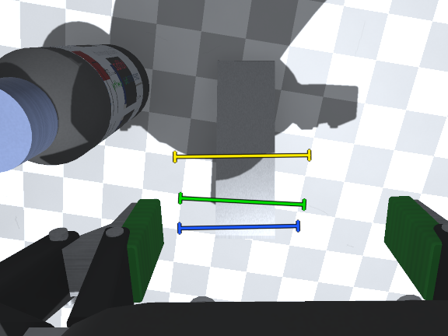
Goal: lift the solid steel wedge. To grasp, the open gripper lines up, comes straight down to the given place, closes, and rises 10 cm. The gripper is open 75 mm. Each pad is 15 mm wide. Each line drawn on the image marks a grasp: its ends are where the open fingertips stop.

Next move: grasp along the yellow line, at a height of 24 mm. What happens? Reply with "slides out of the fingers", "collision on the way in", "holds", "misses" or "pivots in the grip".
holds
